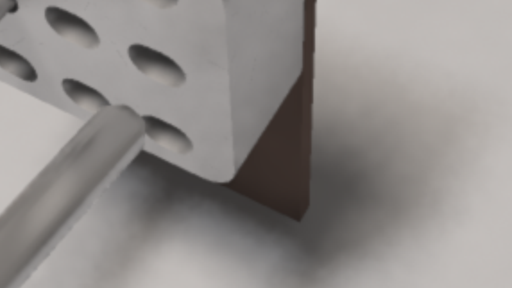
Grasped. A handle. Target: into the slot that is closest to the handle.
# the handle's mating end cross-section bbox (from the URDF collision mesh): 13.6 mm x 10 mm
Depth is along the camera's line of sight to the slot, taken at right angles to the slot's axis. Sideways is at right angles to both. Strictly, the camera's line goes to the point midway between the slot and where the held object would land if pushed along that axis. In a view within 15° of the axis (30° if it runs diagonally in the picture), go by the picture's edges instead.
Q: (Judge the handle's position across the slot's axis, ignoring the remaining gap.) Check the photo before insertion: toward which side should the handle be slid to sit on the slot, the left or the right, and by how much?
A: The left, 2.4 mm

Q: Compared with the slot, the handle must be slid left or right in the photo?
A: Left

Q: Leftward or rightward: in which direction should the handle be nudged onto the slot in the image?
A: Leftward

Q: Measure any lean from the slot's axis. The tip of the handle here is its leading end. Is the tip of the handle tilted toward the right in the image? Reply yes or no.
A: yes

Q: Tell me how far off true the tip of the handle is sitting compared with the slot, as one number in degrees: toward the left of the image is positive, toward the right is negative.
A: -5°

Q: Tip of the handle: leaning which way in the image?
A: Right

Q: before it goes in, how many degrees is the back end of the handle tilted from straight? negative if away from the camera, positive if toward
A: +8°

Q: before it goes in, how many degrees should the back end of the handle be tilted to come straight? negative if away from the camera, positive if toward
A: -8°

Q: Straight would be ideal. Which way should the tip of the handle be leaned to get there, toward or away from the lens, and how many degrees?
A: Toward the lens, 8°

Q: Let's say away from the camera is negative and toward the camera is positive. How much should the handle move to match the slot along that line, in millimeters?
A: -1.5 mm

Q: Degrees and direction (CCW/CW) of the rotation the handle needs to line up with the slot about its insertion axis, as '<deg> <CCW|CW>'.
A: 25 CCW

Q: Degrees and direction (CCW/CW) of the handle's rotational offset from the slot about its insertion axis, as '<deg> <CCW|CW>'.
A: 25 CW
